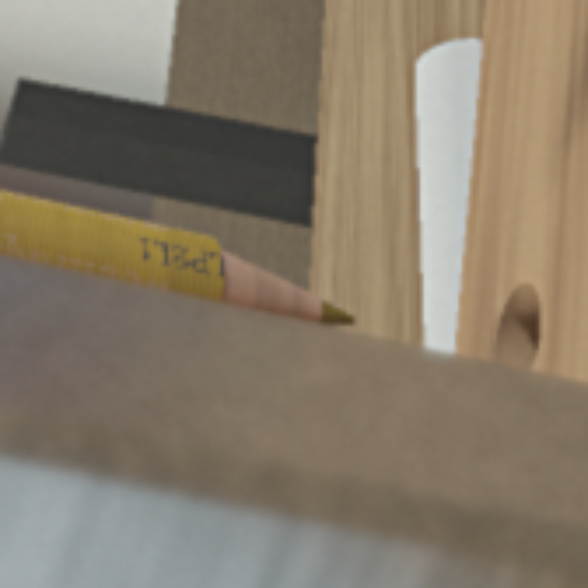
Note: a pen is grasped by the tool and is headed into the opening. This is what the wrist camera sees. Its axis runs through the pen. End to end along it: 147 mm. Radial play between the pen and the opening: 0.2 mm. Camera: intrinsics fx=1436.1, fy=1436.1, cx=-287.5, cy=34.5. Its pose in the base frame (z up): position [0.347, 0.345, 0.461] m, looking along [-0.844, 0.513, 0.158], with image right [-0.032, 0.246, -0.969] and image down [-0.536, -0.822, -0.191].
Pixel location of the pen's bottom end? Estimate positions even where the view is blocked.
x=352, y=320

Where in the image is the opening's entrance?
x=514, y=335

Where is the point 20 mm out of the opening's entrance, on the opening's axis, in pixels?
x=303, y=291

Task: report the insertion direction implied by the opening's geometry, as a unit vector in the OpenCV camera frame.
[0.97, 0.19, -0.16]

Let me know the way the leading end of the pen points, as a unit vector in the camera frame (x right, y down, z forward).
[0.97, 0.22, 0.06]

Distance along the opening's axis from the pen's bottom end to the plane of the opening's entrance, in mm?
14.8 mm

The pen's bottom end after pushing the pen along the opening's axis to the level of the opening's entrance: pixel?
x=508, y=354

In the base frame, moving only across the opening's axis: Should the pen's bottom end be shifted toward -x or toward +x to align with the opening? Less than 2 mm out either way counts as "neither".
neither

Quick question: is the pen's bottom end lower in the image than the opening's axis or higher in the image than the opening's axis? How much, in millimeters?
1.9 mm lower

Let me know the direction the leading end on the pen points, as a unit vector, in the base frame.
[-0.20, 0.09, -0.98]

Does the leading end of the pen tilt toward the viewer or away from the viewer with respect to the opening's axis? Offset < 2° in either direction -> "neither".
Away

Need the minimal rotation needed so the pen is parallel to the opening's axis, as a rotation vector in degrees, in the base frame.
[-5, -12, 0]

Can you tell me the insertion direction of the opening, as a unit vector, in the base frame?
[0.00, 0.00, -1.00]
